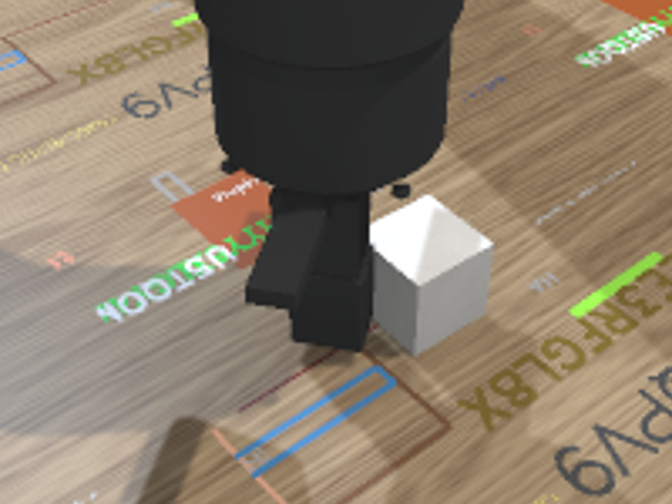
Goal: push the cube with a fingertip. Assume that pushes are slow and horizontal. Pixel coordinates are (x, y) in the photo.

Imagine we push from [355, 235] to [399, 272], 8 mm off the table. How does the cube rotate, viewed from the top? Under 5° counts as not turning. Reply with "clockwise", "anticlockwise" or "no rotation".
no rotation
